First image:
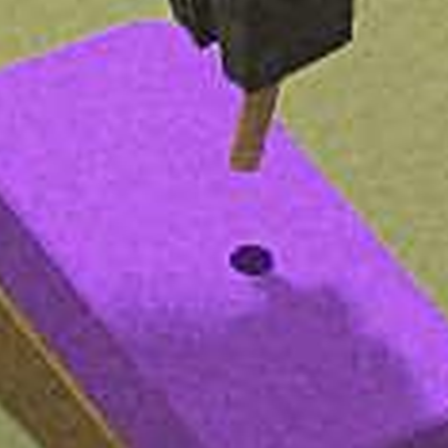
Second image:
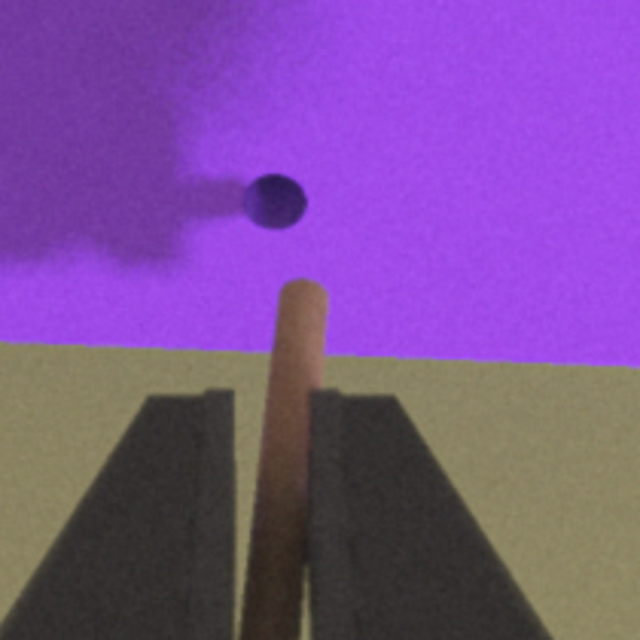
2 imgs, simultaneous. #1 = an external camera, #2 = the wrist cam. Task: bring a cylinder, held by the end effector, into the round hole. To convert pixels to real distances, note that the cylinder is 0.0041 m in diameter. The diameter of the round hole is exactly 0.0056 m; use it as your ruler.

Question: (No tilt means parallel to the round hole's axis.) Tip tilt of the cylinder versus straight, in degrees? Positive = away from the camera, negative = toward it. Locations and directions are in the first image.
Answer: -3°

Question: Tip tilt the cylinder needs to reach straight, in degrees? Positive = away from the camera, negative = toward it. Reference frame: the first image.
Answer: +3°

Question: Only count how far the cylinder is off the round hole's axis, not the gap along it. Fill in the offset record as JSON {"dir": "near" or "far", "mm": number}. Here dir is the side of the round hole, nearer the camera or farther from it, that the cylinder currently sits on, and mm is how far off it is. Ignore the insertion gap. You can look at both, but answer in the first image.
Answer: {"dir": "far", "mm": 2.4}

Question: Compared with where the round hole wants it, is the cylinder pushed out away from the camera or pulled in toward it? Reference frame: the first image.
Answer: Pushed out

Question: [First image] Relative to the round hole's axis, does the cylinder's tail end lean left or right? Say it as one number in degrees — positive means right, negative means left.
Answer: 9
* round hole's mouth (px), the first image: [252, 260]
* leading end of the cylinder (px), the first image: [243, 164]
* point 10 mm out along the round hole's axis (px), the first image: [254, 201]
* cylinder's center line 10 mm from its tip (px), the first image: [258, 102]
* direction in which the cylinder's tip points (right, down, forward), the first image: [-0.25, 0.64, 0.72]
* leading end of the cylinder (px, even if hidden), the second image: [304, 292]
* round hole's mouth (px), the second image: [274, 202]
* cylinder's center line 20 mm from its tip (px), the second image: [284, 485]
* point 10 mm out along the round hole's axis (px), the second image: [269, 265]
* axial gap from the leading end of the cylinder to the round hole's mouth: 13.8 mm
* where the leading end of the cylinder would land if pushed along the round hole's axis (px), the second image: [308, 203]
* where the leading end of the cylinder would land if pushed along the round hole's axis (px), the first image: [240, 246]

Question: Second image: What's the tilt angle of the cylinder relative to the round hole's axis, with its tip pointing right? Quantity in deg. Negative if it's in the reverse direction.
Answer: 2

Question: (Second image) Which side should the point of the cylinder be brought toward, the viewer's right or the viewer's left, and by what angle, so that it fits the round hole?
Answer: The viewer's left, 2°
